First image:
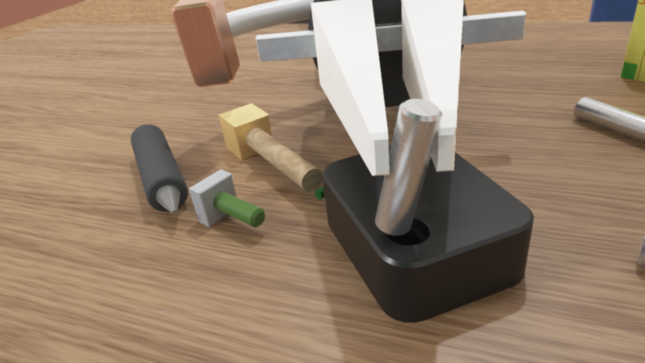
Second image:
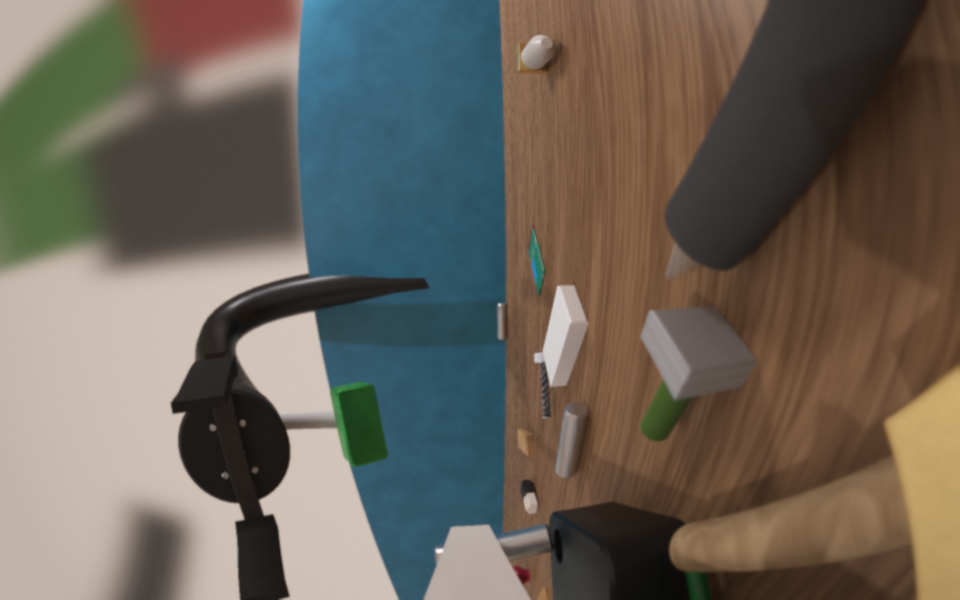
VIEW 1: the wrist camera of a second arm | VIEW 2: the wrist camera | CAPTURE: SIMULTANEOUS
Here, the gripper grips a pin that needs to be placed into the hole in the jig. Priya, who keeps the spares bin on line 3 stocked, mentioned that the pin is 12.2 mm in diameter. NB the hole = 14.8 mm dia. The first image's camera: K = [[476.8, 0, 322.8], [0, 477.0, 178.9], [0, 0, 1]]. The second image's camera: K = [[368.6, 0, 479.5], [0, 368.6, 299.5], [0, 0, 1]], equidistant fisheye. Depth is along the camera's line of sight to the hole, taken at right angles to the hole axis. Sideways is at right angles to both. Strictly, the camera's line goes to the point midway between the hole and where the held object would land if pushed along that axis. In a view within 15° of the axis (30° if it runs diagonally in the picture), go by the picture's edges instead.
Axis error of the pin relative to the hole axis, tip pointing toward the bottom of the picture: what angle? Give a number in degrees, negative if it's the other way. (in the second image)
-7

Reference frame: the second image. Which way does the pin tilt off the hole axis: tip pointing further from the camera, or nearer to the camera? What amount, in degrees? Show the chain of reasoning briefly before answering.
If it were straight, the pin would be seen about 78° from end-on
It's seen about 89° from end-on
Its tail end leans 89 - 78 = 11° further from the camera, so its tip points nearer to the camera
Final answer: 11° nearer

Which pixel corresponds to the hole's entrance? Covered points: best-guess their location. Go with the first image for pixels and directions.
(407, 230)

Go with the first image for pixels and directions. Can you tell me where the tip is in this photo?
(392, 225)

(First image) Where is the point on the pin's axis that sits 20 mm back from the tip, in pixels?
(404, 177)

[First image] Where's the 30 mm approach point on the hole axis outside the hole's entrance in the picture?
(406, 153)

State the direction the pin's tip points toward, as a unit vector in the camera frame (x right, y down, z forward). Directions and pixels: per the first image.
[-0.10, 0.80, 0.60]

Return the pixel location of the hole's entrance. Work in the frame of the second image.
(557, 545)

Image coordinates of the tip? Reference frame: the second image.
(551, 536)

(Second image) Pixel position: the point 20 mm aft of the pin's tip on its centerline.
(500, 548)

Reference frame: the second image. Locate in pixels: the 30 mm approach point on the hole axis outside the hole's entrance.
(480, 554)

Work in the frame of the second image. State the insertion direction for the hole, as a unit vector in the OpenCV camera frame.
[1.00, -0.04, 0.06]

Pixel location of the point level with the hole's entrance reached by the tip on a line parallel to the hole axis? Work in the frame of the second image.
(558, 535)

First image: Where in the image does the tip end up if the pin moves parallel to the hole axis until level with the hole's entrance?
(392, 231)
